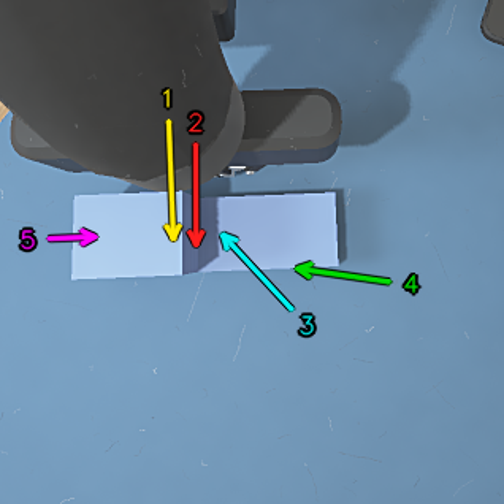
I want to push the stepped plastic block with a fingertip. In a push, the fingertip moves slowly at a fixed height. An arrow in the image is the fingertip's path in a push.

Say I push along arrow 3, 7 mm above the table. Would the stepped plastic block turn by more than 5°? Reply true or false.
true
